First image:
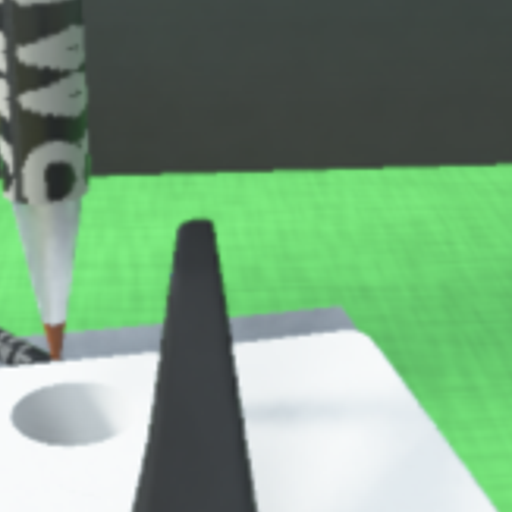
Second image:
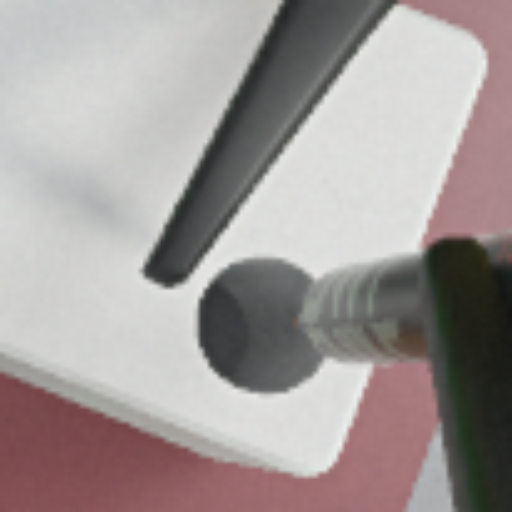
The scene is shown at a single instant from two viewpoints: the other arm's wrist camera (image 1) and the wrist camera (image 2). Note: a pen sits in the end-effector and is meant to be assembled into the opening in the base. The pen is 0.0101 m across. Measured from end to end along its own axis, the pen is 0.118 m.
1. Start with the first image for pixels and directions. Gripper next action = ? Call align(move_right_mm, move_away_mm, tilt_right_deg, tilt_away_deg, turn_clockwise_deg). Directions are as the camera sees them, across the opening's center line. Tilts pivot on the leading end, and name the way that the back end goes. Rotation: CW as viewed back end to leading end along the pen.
align(1.7, 1.0, 0, 0, 0)
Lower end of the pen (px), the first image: [56, 359]
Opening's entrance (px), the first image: [73, 412]
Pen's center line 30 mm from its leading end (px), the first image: [42, 122]
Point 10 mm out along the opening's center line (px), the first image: [69, 342]
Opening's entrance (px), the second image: [264, 325]
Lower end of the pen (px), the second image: [299, 322]
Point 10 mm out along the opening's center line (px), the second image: [285, 322]
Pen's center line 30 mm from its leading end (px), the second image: [376, 312]
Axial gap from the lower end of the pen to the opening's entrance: 8.3 mm
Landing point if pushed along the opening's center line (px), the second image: [281, 324]
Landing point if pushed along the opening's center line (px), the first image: [60, 417]
